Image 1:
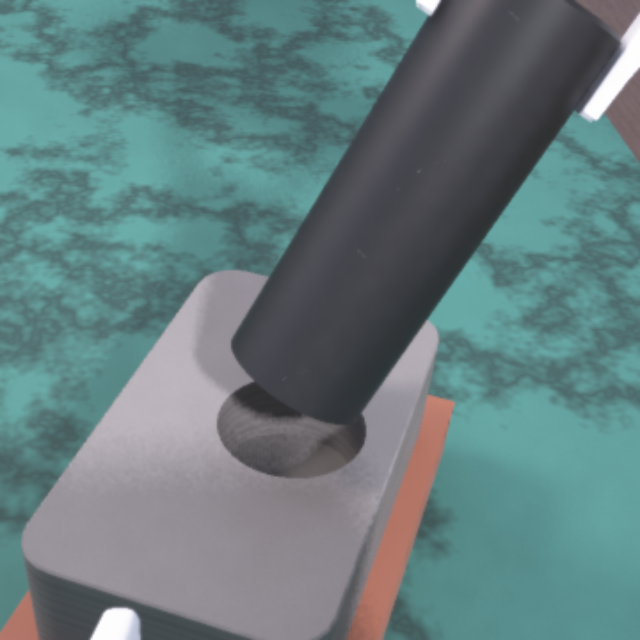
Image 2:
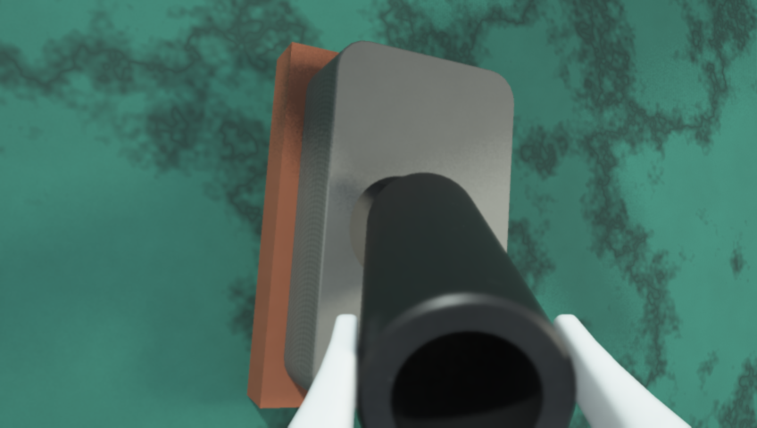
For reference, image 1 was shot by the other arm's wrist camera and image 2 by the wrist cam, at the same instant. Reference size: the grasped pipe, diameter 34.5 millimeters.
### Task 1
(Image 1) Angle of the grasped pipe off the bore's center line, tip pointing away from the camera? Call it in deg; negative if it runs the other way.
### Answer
-16

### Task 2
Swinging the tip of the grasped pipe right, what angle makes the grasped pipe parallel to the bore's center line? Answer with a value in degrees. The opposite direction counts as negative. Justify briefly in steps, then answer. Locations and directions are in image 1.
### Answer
Tip at [295, 376]
50 mm back along its center line: [417, 190]
If it were straight, that would be at [314, 182]
The difference has a component of 107.7 px right
At about 4.92 px/mm, that's 107.7 / 4.92 = 21.9 mm
Its tail end leans asin(21.9 / 50) = 26° that way, so its tip points left
Answer: 26

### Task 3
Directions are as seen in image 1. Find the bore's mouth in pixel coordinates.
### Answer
[291, 424]

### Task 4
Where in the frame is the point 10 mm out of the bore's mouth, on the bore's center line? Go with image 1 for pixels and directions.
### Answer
[294, 393]

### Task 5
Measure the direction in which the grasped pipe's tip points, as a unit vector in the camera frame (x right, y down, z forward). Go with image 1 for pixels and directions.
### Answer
[-0.50, 0.76, 0.42]

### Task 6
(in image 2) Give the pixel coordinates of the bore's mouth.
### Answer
[400, 230]

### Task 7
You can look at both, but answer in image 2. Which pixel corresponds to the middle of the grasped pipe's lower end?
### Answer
[422, 227]

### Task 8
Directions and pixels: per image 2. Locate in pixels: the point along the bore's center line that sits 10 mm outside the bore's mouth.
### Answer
[414, 229]

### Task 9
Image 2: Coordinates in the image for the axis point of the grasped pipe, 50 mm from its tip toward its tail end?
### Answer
[438, 289]

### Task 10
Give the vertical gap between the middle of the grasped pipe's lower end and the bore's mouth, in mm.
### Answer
15.3 mm

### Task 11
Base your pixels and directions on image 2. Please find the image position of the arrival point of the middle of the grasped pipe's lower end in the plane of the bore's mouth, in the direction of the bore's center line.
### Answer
[400, 229]

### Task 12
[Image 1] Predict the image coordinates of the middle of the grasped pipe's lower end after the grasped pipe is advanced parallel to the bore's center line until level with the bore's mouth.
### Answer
[291, 425]

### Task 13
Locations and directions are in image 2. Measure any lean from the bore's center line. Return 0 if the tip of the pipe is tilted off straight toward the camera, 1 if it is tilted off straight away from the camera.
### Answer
1

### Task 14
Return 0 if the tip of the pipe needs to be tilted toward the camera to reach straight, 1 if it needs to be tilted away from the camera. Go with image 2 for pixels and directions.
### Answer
0
